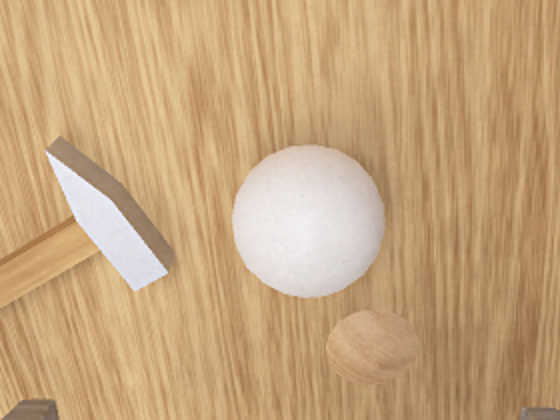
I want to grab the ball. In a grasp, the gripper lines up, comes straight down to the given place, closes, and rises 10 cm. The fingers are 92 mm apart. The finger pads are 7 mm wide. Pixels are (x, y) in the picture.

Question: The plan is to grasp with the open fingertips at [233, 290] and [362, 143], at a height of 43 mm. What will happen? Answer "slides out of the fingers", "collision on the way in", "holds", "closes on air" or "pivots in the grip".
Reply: holds
